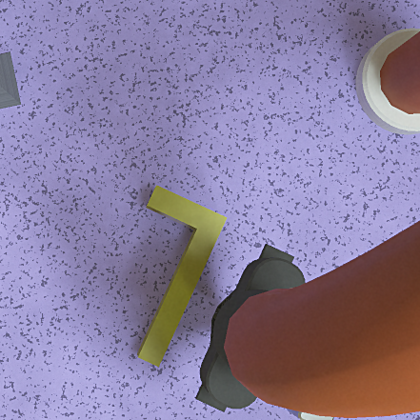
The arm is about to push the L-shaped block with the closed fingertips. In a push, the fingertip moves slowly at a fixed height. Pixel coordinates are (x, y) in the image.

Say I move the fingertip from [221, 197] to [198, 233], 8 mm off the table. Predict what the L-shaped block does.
It slides along with almost no turn.
